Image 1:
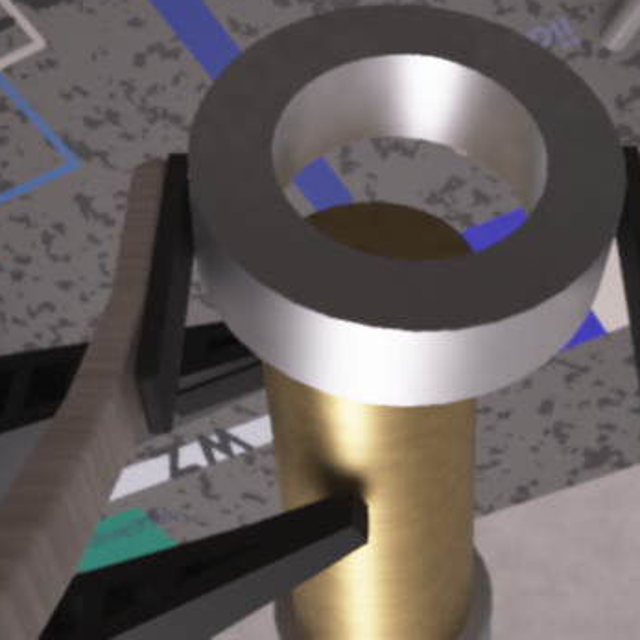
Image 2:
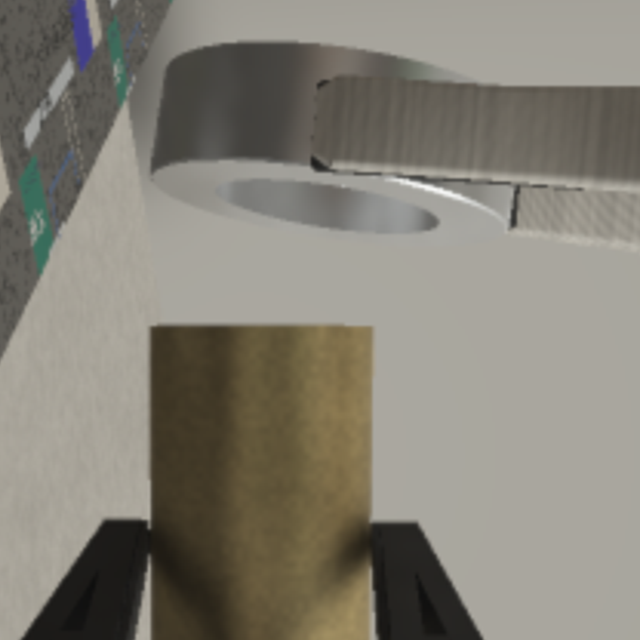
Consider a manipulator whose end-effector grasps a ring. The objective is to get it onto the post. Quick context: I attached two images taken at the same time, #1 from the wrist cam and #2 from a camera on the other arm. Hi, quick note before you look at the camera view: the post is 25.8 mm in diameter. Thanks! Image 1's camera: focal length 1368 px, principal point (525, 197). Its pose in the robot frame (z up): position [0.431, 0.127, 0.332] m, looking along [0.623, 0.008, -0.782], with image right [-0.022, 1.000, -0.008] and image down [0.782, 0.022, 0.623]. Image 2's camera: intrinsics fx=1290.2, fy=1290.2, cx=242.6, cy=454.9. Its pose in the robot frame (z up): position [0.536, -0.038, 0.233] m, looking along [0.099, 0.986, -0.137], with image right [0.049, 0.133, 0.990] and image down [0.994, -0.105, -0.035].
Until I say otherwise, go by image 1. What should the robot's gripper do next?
Tilt the ring's tail end 4.6° to the left and 8.8° away from the viewer, pivoting on its leading end. Move the ring 4 mm to the left and 8 mm away from the viewer. Then slide it straight on.
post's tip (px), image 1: (367, 276)
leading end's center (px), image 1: (403, 231)
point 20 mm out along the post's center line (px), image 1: (360, 140)
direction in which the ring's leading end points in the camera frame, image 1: [-0.14, 0.64, 0.76]
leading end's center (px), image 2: (326, 208)
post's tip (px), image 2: (261, 326)
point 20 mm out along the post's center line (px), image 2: (261, 149)
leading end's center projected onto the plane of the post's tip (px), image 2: (325, 326)
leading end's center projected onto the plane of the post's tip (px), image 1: (405, 323)
